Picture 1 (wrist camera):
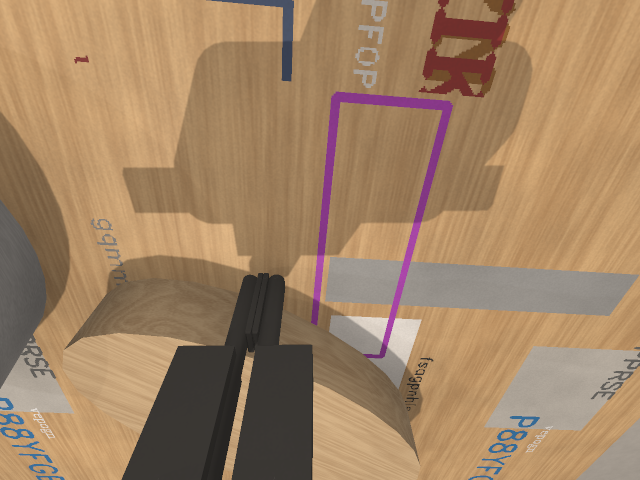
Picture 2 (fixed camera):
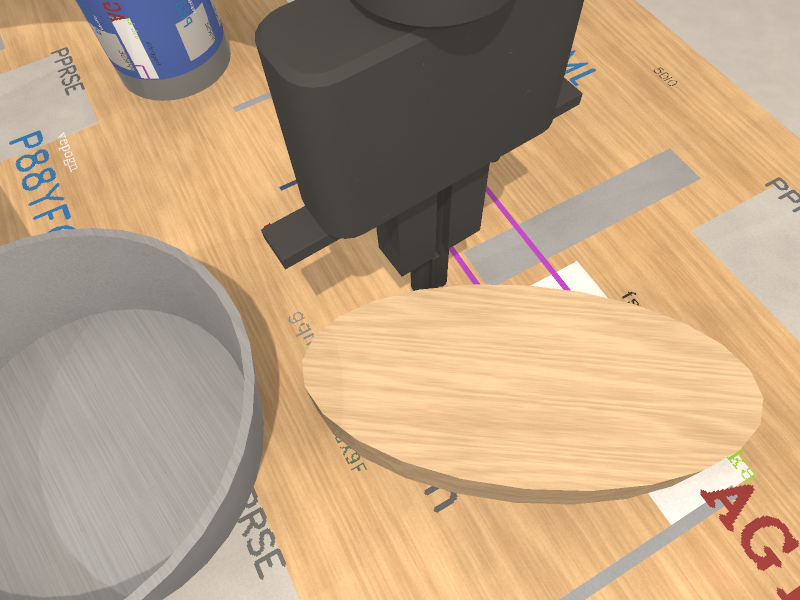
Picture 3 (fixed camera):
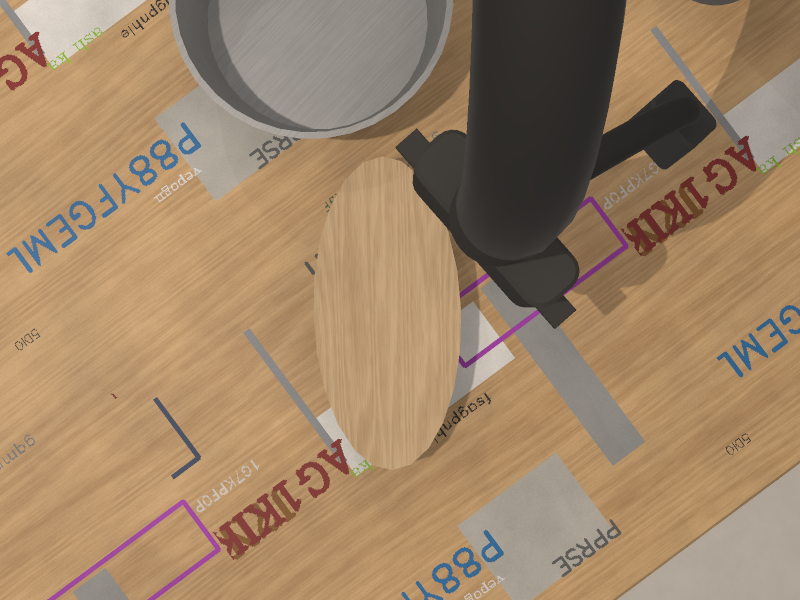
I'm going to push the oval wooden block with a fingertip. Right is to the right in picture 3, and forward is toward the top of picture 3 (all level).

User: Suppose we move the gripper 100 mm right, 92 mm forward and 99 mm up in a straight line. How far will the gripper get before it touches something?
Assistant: All the way
